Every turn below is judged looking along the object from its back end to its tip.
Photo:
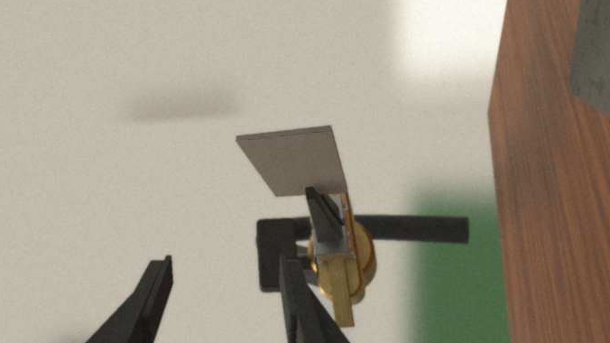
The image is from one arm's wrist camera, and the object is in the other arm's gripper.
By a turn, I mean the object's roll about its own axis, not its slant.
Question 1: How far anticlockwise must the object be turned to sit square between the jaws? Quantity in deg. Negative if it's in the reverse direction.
-6.8
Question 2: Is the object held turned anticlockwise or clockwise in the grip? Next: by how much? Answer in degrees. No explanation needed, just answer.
6.8° anticlockwise
